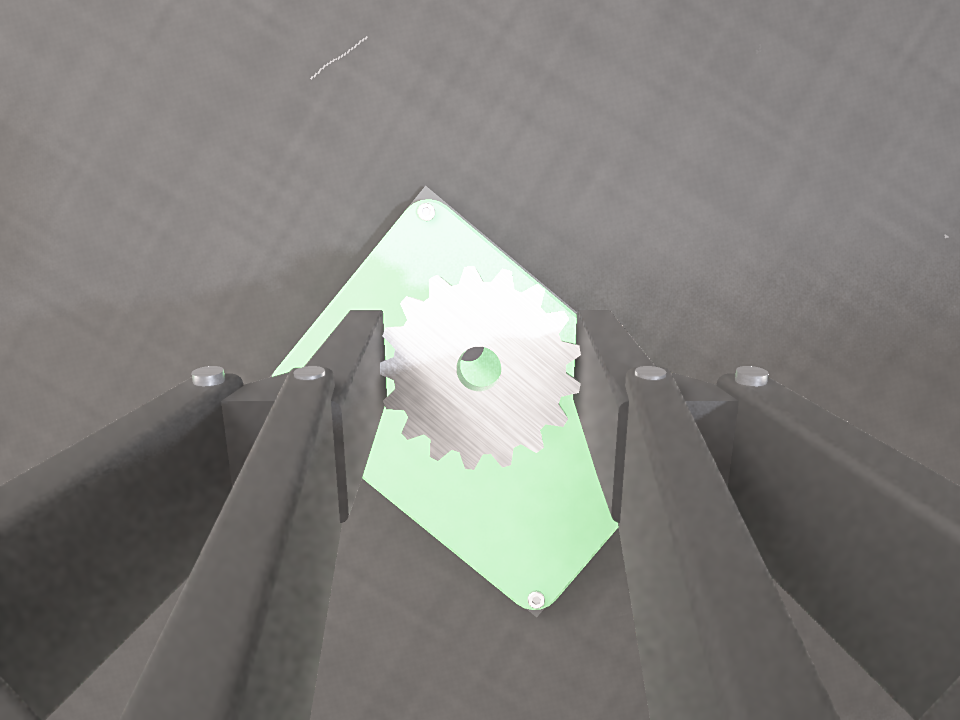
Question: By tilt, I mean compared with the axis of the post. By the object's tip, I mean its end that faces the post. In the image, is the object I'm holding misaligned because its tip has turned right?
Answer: Yes
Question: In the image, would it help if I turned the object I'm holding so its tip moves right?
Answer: No
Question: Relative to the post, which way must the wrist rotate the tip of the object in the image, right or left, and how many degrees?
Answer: Left, 3 degrees
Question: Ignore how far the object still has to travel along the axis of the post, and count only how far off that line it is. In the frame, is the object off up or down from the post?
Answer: down
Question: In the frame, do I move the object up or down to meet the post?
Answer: up
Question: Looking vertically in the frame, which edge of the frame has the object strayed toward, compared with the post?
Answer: The bottom edge
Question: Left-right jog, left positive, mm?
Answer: 3 mm
